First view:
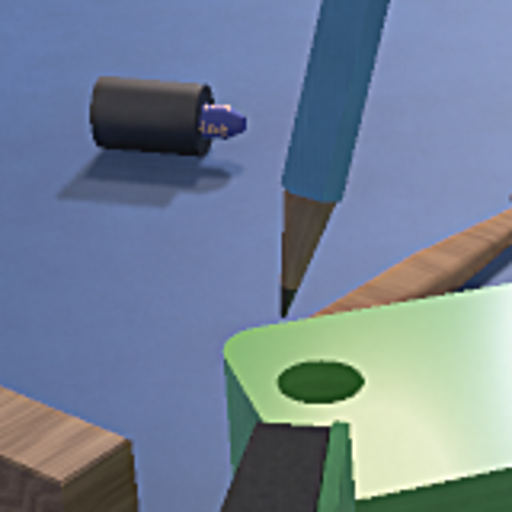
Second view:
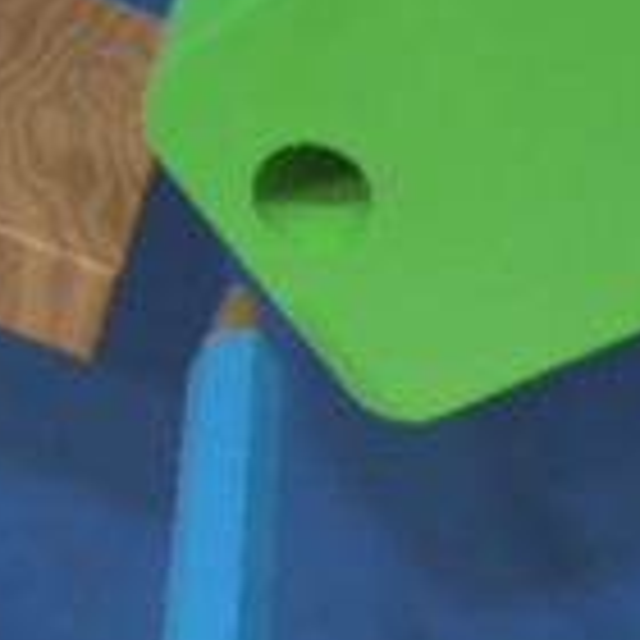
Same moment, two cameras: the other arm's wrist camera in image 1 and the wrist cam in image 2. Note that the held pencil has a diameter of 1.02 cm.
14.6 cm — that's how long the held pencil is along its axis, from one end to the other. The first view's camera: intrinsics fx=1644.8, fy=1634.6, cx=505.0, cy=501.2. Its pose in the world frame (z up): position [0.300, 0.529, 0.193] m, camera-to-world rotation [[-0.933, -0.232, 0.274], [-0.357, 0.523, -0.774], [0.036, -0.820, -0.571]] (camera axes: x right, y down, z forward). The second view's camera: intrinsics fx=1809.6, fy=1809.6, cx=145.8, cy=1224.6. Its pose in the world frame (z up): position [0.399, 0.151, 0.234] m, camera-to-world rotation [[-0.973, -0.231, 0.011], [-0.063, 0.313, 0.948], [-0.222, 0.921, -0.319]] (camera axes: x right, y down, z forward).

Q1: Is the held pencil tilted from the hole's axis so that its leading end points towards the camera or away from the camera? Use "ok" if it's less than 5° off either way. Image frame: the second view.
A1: away

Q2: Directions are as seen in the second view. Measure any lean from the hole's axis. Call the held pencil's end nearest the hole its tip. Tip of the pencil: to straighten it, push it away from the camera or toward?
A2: Toward

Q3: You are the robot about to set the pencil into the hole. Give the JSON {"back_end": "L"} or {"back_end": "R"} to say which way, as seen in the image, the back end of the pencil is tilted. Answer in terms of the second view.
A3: {"back_end": "R"}

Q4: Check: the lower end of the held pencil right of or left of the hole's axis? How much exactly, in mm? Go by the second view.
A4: 6 mm left

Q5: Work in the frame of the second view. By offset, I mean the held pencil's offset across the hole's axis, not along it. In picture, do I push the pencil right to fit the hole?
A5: Yes

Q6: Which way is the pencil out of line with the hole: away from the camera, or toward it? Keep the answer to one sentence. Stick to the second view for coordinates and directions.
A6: It is out of line away from the camera.
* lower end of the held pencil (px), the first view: [282, 316]
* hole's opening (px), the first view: [320, 381]
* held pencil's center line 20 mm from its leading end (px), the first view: [309, 200]
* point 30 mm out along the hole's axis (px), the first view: [315, 219]
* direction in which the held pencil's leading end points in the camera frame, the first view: [-0.26, 0.90, 0.34]
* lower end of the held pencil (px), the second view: [241, 276]
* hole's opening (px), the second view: [311, 198]
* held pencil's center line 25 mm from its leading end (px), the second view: [233, 389]
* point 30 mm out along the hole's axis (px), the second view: [260, 396]
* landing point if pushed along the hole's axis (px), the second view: [262, 200]
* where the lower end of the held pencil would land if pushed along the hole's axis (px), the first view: [285, 379]

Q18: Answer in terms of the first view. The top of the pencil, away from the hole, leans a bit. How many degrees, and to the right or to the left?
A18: 15° to the right
